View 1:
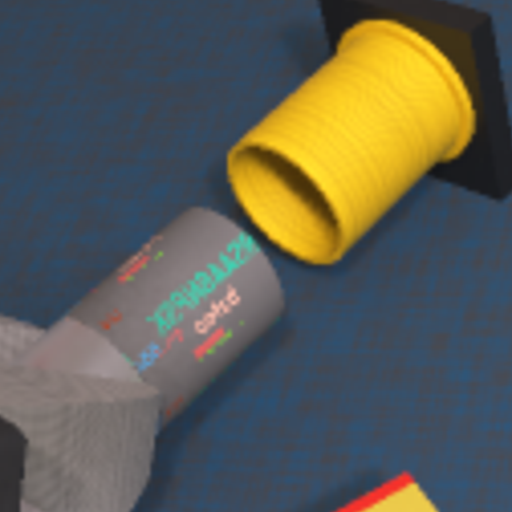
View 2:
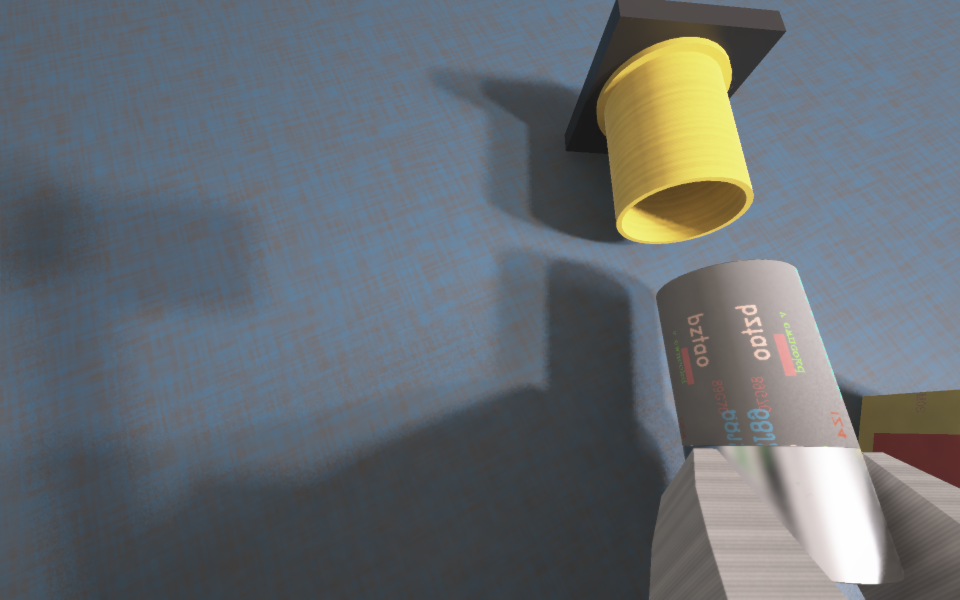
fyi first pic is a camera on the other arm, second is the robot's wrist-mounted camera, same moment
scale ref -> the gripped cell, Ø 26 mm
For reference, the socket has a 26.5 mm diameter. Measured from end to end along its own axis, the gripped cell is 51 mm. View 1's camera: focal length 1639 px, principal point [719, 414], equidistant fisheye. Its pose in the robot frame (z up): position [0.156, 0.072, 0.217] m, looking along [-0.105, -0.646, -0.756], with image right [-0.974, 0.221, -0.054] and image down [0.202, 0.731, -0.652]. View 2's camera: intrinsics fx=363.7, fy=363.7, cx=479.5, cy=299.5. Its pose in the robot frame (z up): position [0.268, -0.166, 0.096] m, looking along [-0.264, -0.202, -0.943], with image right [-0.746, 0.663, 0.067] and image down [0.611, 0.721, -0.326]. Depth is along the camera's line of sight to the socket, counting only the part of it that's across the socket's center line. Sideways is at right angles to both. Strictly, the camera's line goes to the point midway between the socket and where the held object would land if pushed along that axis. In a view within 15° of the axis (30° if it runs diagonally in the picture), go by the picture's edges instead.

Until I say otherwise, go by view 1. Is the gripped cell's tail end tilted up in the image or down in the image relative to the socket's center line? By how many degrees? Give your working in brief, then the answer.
Tip at [230, 266]
30 mm back along its center line: [115, 370]
If it were straight, that would be at [119, 377]
The difference has a component of 7.6 px up in the image
At about 5.82 px/mm, that's 7.6 / 5.82 = 1.3 mm
Its tail end leans asin(1.3 / 30) = 2° that way, so its tip points down in the image
So: Up, 2 deg

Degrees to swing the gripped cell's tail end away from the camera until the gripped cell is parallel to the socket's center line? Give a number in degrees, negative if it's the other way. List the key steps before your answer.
Tip at [230, 266]
30 mm back along its center line: [115, 370]
If it were straight, that would be at [119, 377]
The difference has a component of 2.6 px closer to the camera
At about 2.0 px/mm, that's 2.6 / 2.0 = 1.3 mm
Its tail end leans asin(1.3 / 30) = 2° that way, so its tip points farther from the camera
So: 2

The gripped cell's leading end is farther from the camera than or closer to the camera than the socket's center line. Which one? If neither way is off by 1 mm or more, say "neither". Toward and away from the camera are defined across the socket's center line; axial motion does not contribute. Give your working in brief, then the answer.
View 1: tip at [230, 266], socket at [285, 203]
View 2: tip at [720, 286], socket at [680, 215]
Let g be the gap along the axis, d the offset away from view 1's camera, and s the offset downward in view 1
s ≈ 1.3 mm
In view 1 it looks 14.7 mm out along the axis: 0.88 g + 0.47 d = 14.7
In view 2 it looks 5.2 mm across the axis (right is positive): -0.98 d + 0.17 s = 5.2
Solving: g = 19.4 mm, d = -5.1 mm
So: Closer
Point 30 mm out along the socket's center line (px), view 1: [179, 306]
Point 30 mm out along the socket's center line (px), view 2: [701, 336]
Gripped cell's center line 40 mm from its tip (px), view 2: [773, 492]
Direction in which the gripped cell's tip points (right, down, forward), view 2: [0.02, -0.92, 0.39]
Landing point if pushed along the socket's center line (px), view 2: [704, 210]
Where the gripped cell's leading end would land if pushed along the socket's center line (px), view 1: [299, 199]

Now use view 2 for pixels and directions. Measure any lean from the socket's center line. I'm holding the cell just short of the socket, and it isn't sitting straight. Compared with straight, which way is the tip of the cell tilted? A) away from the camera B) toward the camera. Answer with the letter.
A

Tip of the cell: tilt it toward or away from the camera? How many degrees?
Toward, 3°
